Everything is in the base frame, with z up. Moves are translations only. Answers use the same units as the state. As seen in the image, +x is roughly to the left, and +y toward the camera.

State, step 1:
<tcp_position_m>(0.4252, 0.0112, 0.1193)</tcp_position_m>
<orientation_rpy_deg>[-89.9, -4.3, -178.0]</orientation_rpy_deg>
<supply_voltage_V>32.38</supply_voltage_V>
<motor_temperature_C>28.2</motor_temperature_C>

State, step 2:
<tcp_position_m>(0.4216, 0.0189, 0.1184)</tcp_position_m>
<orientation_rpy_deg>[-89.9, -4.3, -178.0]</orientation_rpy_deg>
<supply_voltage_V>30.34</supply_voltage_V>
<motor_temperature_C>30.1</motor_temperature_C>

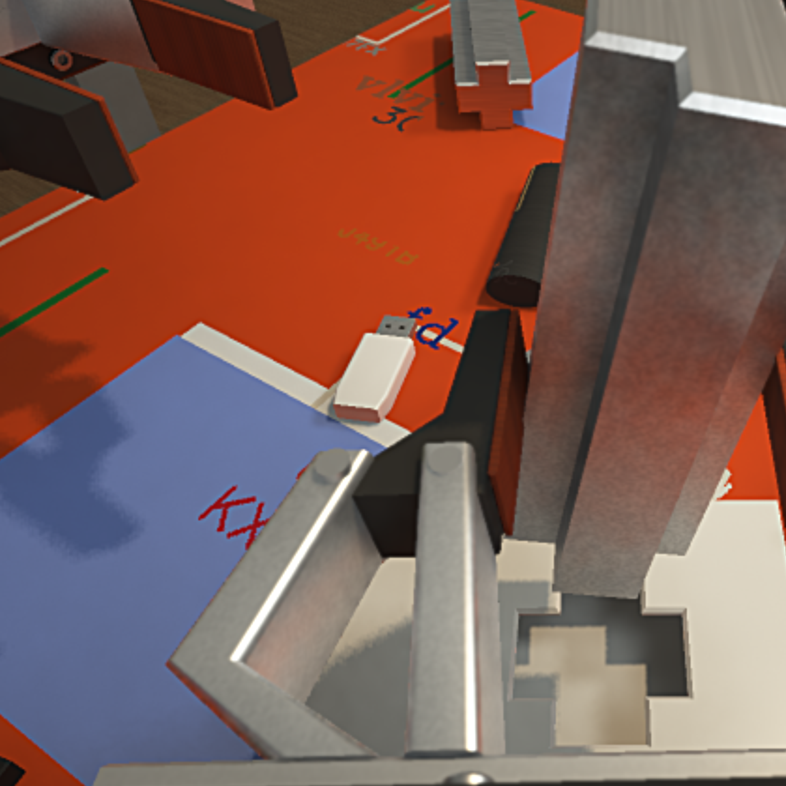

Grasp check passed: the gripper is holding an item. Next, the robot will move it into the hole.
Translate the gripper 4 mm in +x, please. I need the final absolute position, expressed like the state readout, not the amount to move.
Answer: (0.4256, 0.0189, 0.1184)

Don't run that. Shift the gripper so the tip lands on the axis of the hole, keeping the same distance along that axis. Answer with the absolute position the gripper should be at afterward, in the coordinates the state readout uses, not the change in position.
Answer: (0.4192, 0.0274, 0.1184)

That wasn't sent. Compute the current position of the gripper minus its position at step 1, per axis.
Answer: (-0.0036, 0.0077, -0.0009)
